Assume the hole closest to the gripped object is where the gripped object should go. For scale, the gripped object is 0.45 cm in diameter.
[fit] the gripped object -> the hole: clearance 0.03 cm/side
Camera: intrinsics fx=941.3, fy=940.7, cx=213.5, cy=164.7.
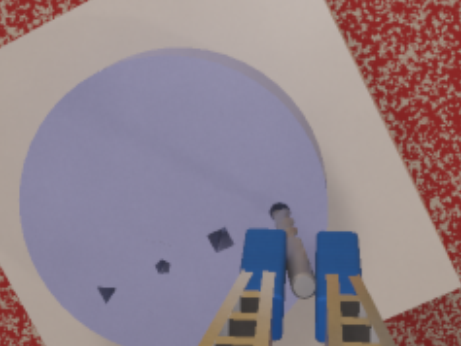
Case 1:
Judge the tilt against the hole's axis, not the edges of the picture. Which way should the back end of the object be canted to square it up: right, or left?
It should be canted left.
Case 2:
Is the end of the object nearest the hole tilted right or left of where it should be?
left
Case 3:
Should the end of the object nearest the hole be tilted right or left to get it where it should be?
right
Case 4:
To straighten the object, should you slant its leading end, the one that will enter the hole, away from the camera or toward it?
toward
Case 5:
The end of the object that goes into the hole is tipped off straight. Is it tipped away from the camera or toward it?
away
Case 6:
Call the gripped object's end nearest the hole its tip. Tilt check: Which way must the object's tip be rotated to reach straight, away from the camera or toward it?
The tip must be rotated 6° toward the camera.
